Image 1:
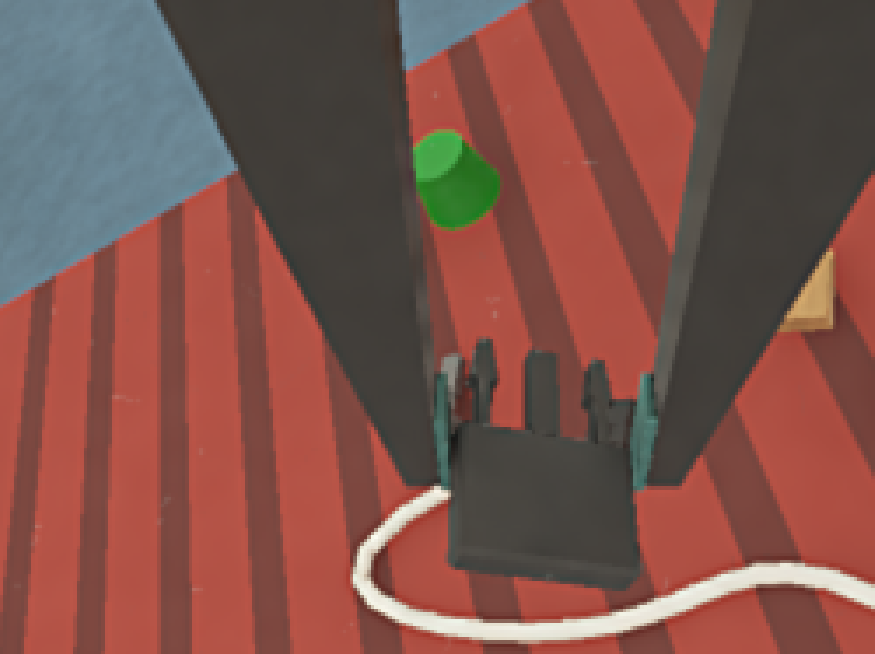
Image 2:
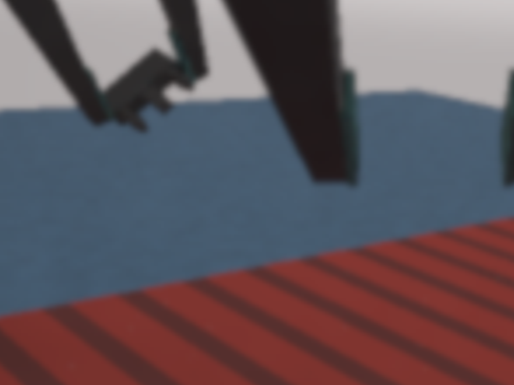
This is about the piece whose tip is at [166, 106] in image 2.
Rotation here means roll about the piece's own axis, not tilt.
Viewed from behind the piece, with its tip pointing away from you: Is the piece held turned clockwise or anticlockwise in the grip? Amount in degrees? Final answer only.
clockwise, 17.2°
